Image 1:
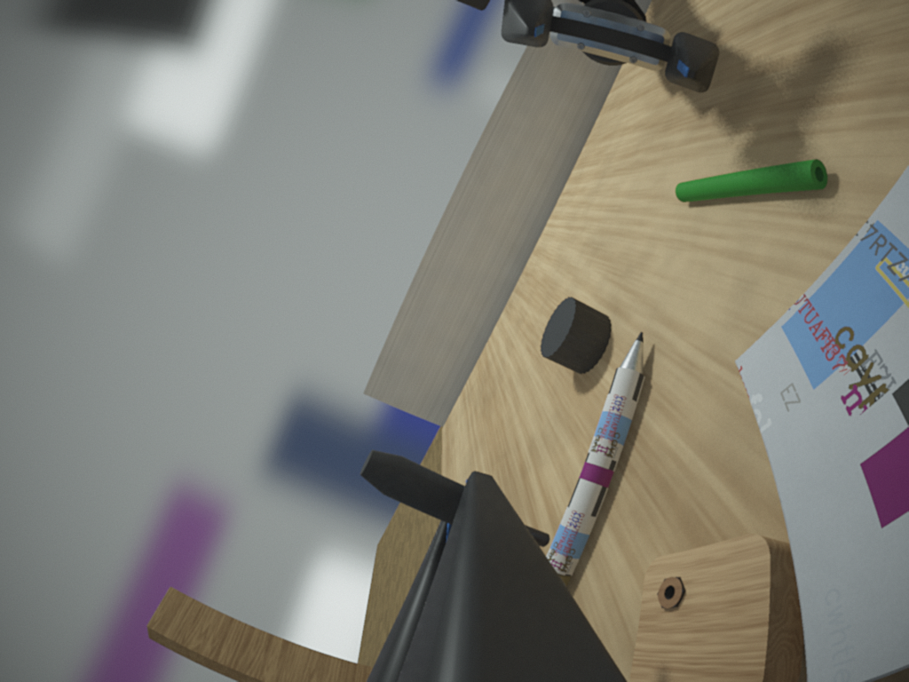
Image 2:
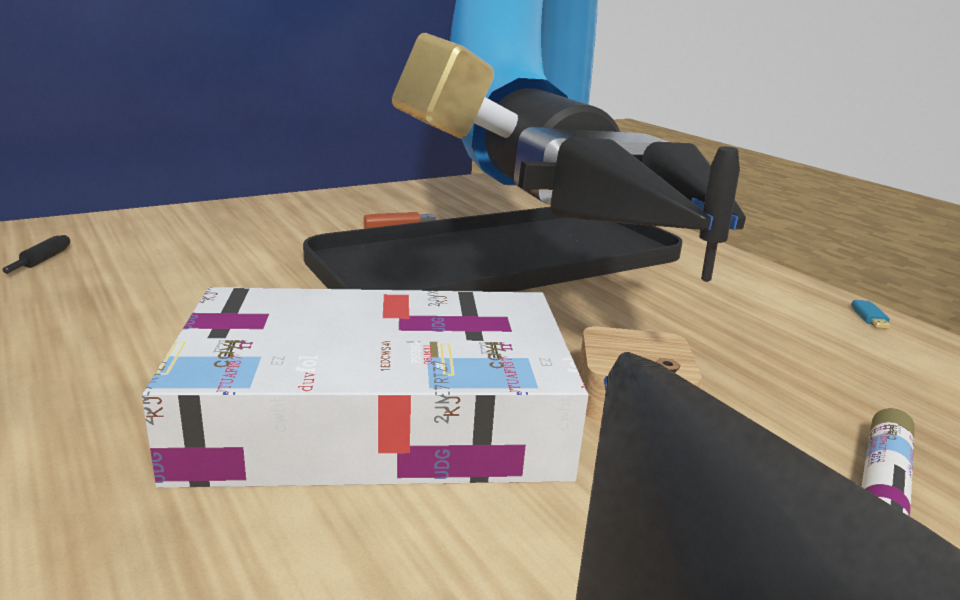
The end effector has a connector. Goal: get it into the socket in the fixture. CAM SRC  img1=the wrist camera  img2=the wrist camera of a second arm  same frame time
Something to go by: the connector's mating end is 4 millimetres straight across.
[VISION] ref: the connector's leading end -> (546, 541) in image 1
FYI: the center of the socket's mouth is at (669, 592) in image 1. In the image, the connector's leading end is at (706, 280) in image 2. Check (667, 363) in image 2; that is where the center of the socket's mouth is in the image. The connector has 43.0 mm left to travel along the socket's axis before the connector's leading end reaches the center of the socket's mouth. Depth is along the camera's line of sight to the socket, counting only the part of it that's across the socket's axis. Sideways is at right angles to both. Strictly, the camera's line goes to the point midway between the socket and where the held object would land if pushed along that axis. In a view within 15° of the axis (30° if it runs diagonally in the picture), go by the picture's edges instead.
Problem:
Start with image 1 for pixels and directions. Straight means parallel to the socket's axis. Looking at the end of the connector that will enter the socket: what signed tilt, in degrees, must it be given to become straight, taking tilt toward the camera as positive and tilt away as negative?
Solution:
2°

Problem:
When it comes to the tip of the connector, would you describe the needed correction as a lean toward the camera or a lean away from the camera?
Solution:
Toward

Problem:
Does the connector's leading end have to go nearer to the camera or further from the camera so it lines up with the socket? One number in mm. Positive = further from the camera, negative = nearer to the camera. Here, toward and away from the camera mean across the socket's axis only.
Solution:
-8

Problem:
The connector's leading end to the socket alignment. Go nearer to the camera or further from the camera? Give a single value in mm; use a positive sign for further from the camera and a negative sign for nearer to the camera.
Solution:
-8

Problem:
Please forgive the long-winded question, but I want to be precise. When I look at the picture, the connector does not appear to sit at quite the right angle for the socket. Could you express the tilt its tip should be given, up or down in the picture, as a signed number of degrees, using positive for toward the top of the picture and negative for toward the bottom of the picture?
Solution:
+4°
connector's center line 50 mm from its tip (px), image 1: (374, 466)
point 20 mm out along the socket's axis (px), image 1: (621, 585)
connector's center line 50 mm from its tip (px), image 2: (727, 155)
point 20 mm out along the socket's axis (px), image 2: (675, 321)
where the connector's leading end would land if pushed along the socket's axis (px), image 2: (686, 375)
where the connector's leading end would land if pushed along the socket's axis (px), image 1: (658, 566)
